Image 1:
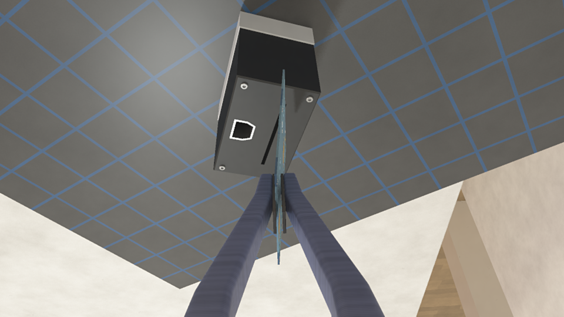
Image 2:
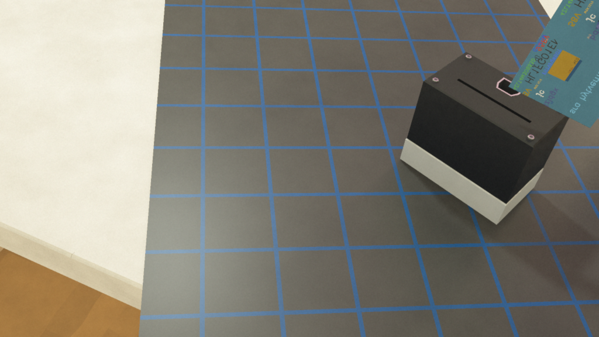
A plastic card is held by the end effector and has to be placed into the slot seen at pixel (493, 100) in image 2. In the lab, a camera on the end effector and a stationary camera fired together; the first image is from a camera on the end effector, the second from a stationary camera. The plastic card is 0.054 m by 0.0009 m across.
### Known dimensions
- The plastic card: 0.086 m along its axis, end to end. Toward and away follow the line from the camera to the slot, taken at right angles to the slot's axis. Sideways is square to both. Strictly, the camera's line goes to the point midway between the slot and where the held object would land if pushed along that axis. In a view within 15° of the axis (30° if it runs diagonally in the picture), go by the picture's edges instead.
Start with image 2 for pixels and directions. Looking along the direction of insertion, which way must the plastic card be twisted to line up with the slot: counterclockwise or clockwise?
clockwise
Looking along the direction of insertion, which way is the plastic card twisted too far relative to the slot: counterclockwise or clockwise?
counterclockwise
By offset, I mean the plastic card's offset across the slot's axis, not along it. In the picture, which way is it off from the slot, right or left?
right
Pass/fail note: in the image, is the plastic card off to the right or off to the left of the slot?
Off to the right
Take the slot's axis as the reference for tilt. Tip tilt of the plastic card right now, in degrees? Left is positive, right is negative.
+8.2°
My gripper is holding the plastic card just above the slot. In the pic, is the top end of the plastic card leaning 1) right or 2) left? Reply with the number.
1
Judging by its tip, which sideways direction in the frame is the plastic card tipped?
Left
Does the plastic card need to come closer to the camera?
No.
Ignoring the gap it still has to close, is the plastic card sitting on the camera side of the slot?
Yes
